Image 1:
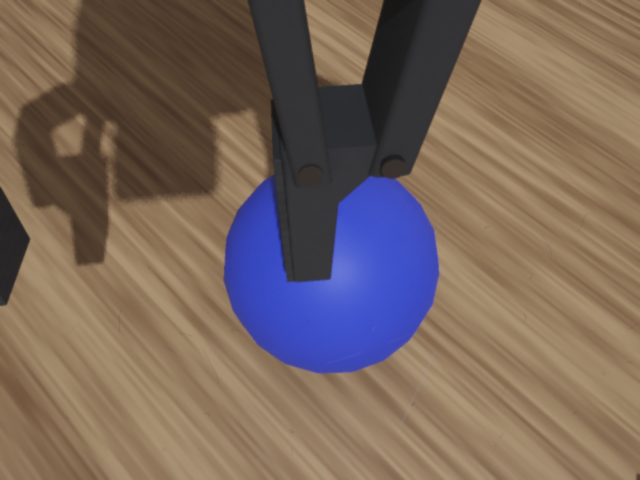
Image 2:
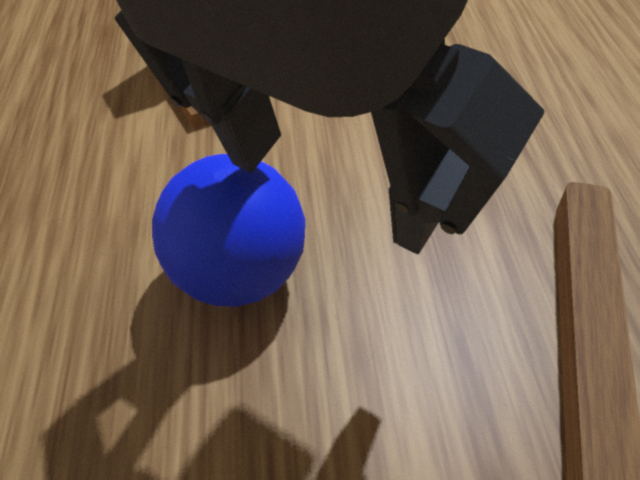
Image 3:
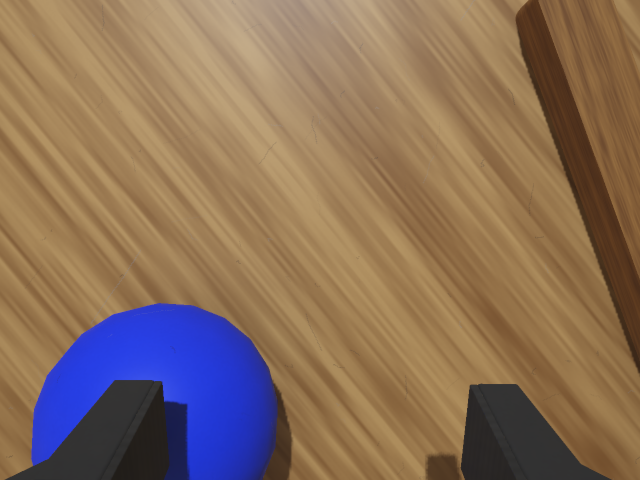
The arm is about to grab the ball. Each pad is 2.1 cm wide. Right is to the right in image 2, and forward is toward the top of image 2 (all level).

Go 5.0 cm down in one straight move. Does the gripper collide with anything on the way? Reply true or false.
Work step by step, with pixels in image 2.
Path of the gripper's tip: [333, 185] to [331, 268]
Height above the table: 7.2 cm to 2.2 cm
After 0.4 cm, a finger hits the ball at [233, 172].
Answer: true
